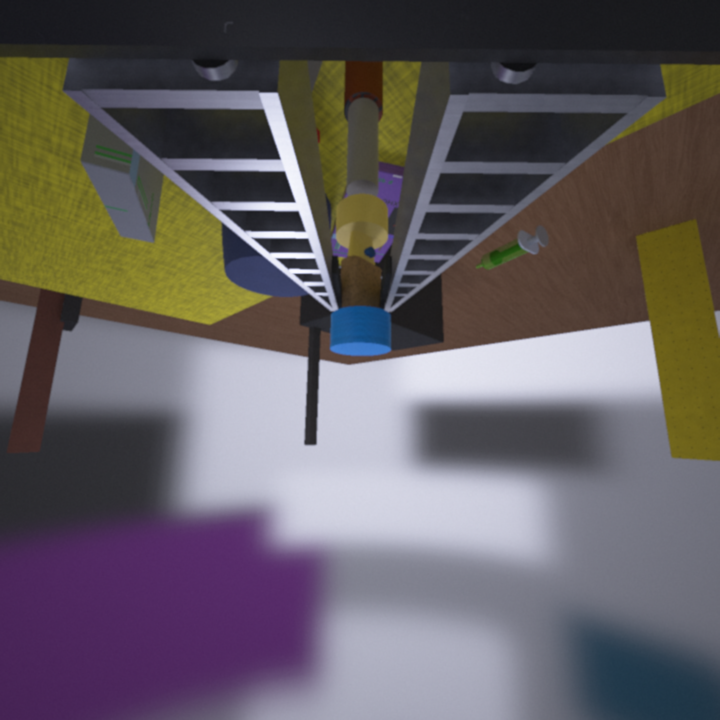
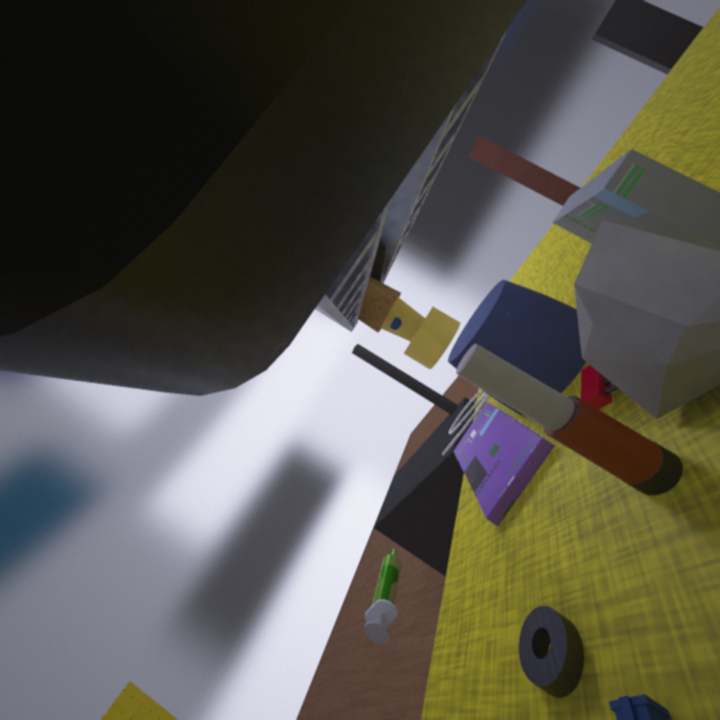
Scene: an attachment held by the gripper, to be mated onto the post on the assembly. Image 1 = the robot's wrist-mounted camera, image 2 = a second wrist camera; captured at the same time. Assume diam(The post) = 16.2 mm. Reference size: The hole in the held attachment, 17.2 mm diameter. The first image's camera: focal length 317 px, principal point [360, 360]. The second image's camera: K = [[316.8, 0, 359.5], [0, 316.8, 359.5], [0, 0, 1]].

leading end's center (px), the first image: [362, 211]
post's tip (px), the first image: [362, 191]
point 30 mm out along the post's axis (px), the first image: [361, 246]
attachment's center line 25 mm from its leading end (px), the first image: [361, 257]
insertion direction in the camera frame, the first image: [0.01, -0.98, 0.18]
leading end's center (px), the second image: [444, 346]
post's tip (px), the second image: [465, 358]
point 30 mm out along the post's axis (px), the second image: [409, 325]
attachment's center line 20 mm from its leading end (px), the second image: [407, 323]
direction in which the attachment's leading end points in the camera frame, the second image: [0.85, 0.52, -0.10]
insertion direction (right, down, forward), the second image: [0.85, 0.52, -0.10]
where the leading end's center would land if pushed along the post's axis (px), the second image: [465, 358]
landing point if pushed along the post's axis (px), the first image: [362, 191]
